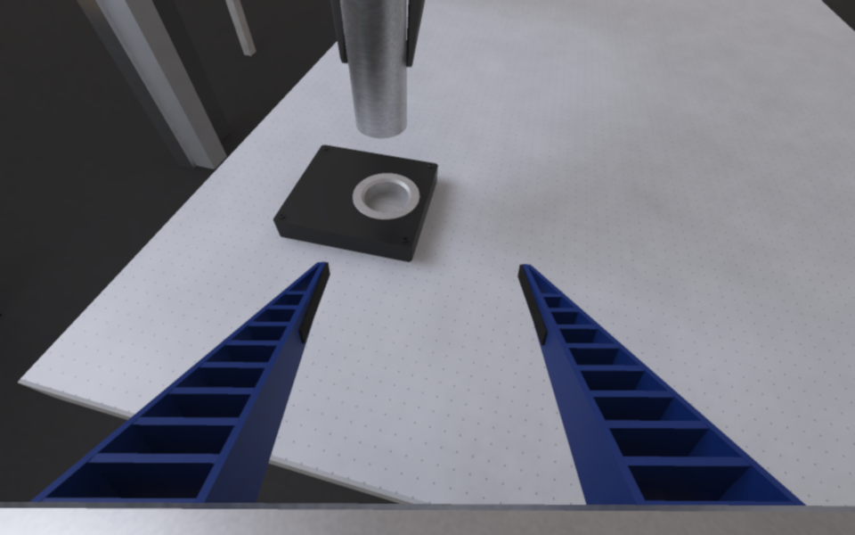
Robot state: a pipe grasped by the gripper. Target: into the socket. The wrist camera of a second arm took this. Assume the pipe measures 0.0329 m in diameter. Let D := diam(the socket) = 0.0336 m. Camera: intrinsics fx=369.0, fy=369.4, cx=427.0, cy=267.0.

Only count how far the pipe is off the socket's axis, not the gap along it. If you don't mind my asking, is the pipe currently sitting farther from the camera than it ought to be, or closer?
farther
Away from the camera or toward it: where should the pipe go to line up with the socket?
Toward it
